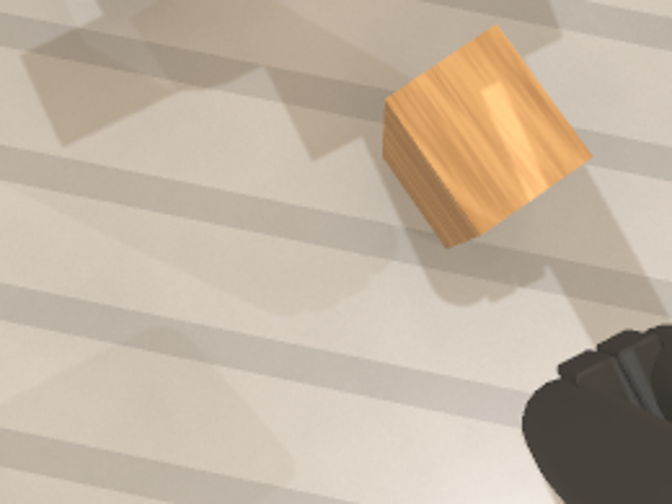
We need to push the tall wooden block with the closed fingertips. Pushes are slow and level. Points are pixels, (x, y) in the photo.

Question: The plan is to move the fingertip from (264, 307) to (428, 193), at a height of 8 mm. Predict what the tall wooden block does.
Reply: It slides along with almost no turn.
